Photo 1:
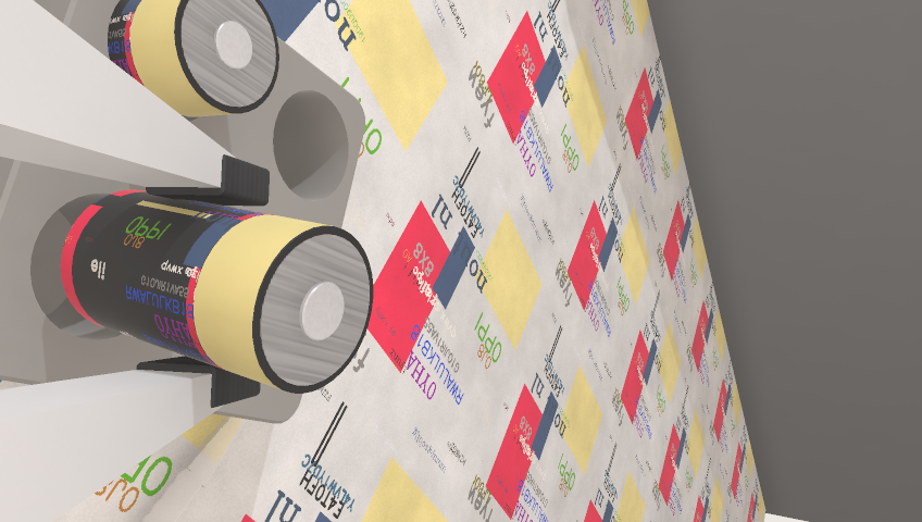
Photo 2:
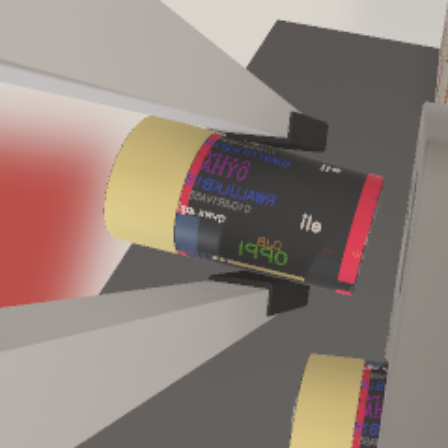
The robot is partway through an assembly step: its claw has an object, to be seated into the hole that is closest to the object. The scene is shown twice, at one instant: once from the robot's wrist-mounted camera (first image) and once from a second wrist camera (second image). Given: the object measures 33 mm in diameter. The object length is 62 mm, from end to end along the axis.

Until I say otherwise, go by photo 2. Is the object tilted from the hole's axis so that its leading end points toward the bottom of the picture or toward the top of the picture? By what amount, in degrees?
Down, 7 degrees
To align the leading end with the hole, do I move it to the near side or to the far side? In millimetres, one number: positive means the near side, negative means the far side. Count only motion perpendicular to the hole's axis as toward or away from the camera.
-0.6
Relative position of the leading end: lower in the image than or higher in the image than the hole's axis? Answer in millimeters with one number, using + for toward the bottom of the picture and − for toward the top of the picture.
2.2
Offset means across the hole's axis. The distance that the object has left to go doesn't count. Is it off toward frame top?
No
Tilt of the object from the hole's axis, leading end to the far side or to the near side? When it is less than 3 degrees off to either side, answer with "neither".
neither
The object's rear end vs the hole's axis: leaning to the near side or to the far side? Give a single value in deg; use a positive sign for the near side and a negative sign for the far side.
1
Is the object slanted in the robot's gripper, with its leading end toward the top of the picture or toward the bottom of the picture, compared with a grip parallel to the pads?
Down
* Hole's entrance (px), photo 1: [104, 266]
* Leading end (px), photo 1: [128, 259]
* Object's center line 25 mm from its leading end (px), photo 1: [198, 277]
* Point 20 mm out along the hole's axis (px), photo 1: [157, 270]
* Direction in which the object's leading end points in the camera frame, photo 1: [-0.84, -0.16, 0.52]
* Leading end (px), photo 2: [369, 236]
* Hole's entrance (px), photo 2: [408, 233]
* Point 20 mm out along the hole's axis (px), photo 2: [334, 223]
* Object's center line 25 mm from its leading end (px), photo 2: [277, 212]
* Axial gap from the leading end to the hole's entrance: 10.3 mm
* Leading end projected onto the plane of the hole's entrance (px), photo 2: [407, 241]
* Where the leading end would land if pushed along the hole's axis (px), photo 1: [102, 257]
